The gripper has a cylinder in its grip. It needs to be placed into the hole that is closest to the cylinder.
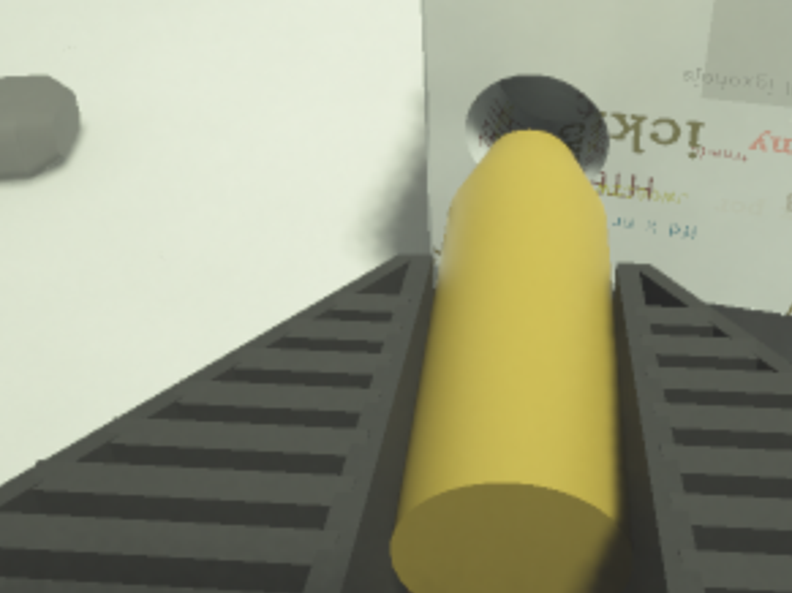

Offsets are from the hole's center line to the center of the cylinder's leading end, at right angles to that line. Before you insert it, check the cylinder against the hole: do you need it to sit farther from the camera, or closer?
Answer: Farther
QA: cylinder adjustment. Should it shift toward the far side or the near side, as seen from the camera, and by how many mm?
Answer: Far side, 2 mm
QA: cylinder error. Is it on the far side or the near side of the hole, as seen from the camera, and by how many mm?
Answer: Near side, 2 mm
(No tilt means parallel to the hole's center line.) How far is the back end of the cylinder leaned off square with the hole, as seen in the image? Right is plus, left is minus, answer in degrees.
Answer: 7.7°
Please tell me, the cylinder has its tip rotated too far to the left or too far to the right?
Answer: Too far to the left.
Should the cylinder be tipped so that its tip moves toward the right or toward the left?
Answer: Its tip should move toward the right.
